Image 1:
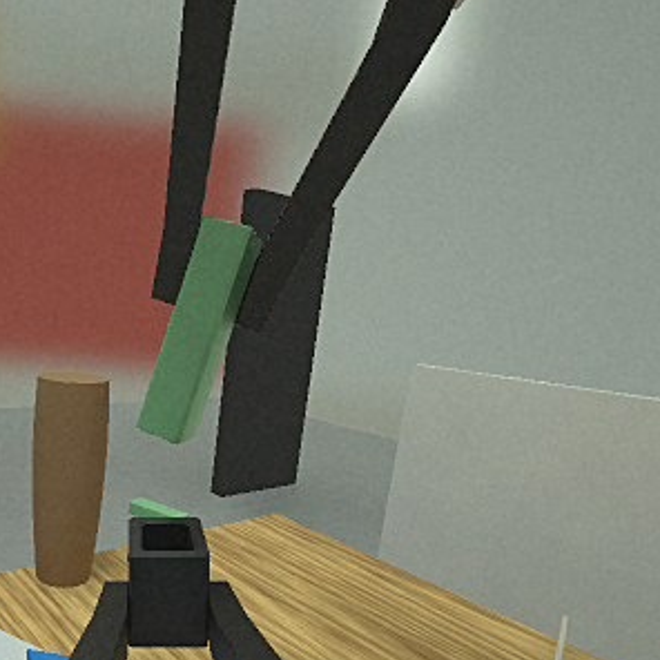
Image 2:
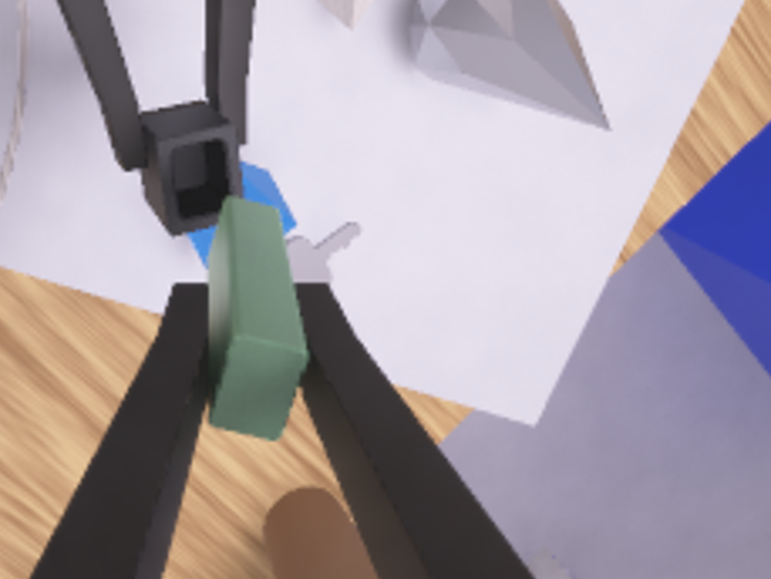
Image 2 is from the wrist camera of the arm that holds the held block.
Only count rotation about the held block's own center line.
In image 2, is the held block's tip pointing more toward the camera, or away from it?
Away
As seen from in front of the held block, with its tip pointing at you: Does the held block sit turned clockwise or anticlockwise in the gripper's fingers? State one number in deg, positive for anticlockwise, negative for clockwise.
15
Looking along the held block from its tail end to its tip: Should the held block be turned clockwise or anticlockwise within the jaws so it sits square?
Anticlockwise
